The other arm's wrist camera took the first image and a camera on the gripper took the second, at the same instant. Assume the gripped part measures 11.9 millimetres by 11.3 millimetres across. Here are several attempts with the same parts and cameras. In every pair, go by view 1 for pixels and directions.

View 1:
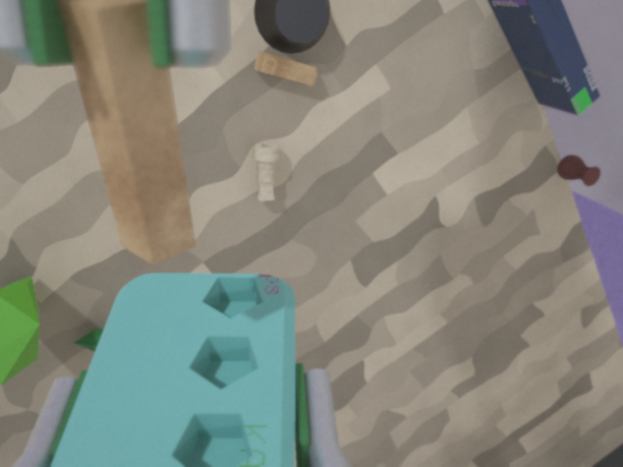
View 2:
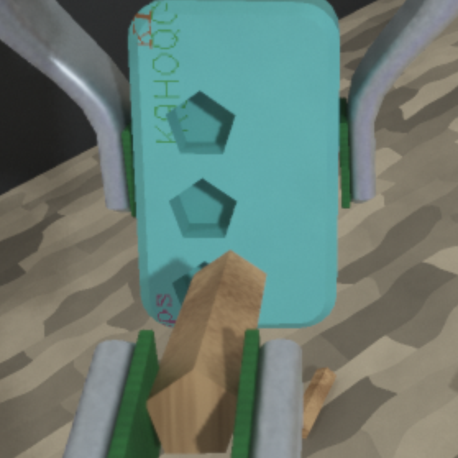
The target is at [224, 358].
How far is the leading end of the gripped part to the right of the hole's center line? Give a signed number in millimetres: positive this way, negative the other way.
-8.1

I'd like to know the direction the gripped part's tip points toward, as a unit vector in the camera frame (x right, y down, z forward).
[-0.02, 0.77, 0.63]

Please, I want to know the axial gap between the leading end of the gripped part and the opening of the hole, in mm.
28.5

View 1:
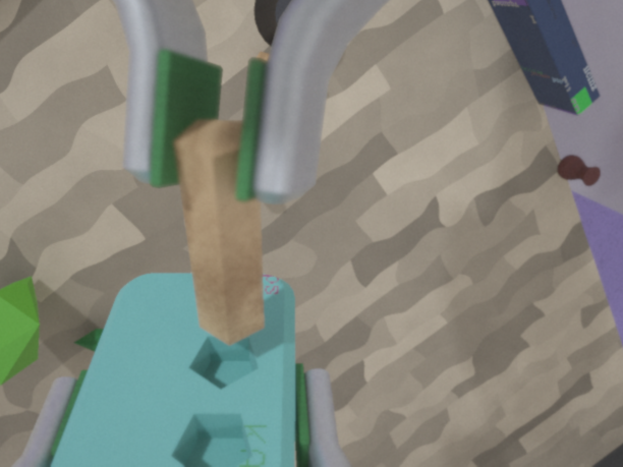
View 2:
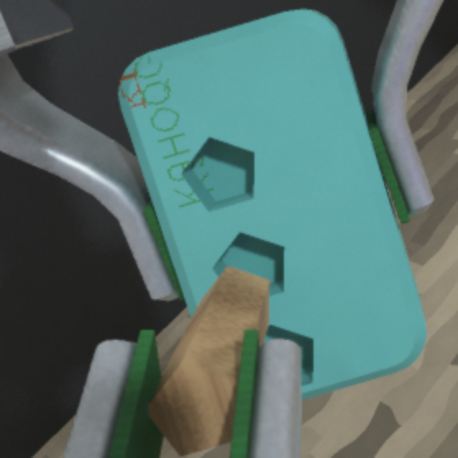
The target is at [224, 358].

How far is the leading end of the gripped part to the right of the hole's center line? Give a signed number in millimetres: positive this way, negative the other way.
+2.2

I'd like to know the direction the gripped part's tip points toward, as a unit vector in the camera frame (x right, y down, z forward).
[-0.02, 0.80, 0.60]

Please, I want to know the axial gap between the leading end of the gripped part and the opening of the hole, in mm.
8.7

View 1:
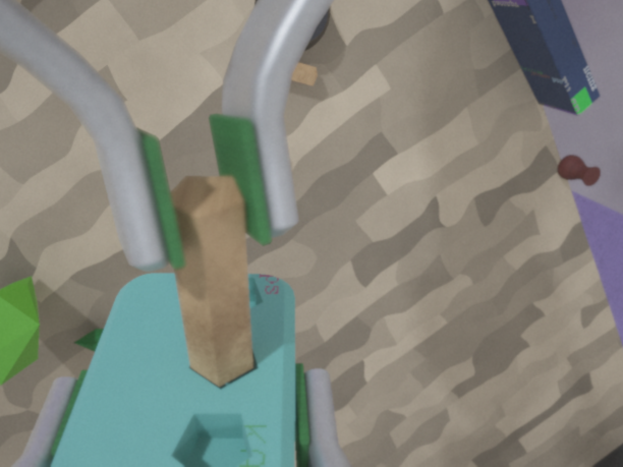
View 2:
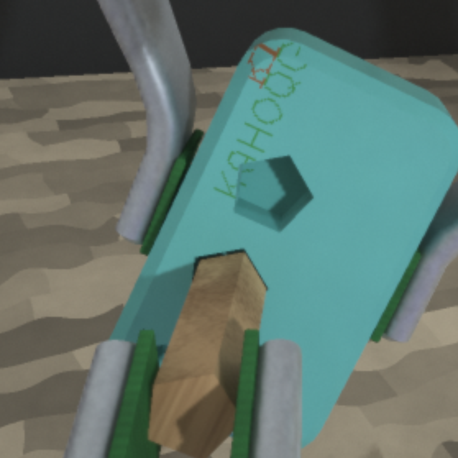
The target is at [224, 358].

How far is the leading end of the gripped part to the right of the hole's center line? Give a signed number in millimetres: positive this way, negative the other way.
-0.4

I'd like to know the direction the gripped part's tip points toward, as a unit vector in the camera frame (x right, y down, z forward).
[-0.02, 0.80, 0.59]

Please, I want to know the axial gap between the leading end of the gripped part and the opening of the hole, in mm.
0.2
